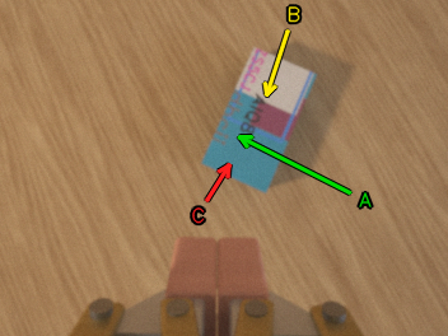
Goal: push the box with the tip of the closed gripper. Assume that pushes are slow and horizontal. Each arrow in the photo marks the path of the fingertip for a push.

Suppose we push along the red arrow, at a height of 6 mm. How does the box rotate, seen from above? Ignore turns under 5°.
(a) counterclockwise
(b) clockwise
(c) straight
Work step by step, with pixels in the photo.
The push goes from (207, 200) to (228, 165).
In the photo, it goes mostly up.
The center of mass is at (257, 121).
The push's line passes through the center of mass.
Pushing up, through the center of mass, slides it with almost no turn.
Answer: c
